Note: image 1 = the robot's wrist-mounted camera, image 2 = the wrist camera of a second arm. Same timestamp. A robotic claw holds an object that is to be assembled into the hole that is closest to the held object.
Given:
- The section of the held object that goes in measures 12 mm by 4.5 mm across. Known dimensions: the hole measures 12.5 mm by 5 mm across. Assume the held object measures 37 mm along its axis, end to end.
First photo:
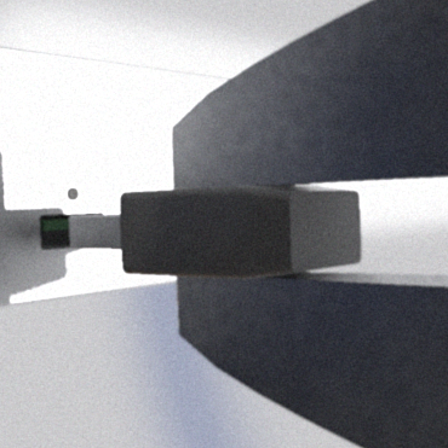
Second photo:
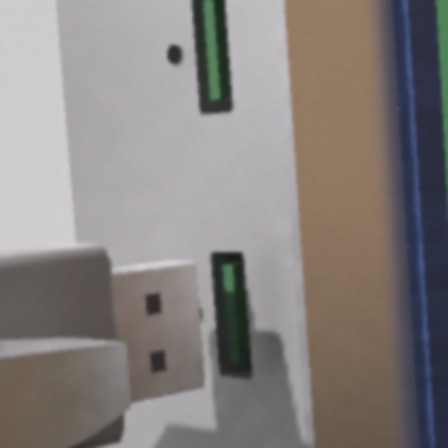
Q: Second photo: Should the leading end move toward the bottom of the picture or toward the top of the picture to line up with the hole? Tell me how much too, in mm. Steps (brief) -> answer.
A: Leading end at [187, 323], hole at [231, 315]
Gap along the axis ≈ 5.7 mm
Pushed straight in, it lands at [231, 315]
Its miss has a component of 0.7 px toward the bottom of the picture
Scale that way ≈ 10.27 px/mm
Offset = 0.7 / 10.27 = 0.1 mm
Answer: Up, 0.1 mm

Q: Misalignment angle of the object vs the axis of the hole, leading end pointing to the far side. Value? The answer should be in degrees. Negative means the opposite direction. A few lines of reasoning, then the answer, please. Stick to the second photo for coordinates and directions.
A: Leading end at [187, 323]
10 mm back along its center line: [103, 338]
If it were straight, that would be at [103, 338]
The difference has a component of 0.1 px to the near side
At about 6.59 px/mm, that's 0.1 / 6.59 = 0.0 mm
Its back end leans asin(0.0 / 10) = 0° that way
Answer: 0

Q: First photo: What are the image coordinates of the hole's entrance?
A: [73, 230]

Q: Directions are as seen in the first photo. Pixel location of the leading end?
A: [100, 230]

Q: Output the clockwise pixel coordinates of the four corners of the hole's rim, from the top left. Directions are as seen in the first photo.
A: [39, 214], [104, 212], [105, 245], [40, 250]

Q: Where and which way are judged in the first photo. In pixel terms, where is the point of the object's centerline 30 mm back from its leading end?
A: [278, 229]

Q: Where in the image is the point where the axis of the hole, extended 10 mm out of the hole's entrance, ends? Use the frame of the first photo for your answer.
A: [123, 230]

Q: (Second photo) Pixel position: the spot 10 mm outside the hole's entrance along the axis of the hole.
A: [151, 328]

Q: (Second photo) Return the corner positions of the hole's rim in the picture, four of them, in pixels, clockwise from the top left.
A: [209, 251], [243, 251], [253, 379], [219, 376]

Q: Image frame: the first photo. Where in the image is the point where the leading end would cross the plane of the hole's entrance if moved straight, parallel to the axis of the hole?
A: [73, 230]

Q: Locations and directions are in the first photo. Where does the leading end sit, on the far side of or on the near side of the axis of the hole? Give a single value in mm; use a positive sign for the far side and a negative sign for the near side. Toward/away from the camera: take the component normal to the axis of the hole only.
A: -0.1
